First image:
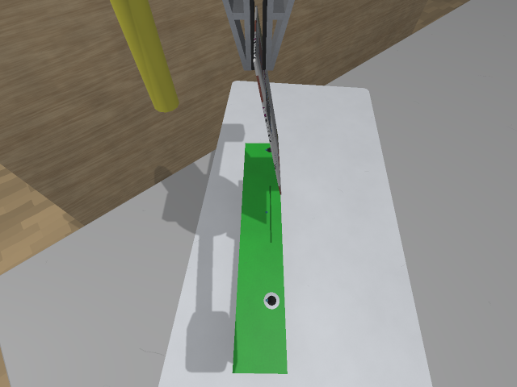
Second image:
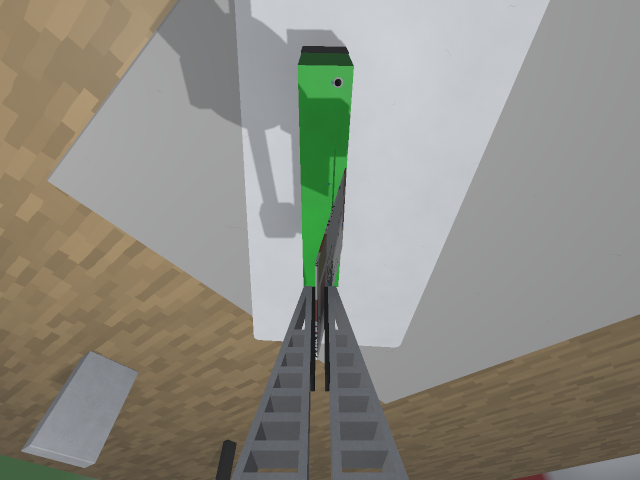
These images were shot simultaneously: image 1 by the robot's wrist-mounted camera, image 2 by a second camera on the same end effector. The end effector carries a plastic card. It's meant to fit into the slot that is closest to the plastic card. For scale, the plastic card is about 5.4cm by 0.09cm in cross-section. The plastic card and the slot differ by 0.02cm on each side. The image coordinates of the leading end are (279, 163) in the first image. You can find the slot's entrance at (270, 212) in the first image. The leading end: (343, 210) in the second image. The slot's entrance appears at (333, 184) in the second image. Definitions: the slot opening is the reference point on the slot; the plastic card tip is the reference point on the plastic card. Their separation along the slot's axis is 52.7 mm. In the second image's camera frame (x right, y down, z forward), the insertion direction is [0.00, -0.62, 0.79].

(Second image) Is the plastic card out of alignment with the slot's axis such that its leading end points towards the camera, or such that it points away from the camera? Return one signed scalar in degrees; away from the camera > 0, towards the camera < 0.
5
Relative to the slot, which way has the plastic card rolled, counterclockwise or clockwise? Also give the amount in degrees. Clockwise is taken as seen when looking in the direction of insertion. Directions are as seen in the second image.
1° counterclockwise
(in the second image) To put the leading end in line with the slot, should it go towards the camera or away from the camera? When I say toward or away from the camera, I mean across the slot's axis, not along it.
Away
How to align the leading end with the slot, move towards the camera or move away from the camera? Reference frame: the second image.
Away
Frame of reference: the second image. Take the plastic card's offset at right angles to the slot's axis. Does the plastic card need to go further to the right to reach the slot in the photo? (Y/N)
N
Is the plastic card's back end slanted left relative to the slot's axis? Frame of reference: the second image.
Yes
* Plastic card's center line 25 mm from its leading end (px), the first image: (274, 136)
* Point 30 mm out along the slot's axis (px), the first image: (272, 193)
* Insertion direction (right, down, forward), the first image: [0.00, 0.53, 0.85]
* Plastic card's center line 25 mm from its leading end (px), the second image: (338, 232)
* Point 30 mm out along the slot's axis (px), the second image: (335, 205)
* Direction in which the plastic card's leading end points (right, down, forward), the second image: [0.18, -0.56, 0.81]
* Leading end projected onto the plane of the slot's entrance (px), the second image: (339, 171)
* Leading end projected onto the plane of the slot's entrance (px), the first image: (274, 201)
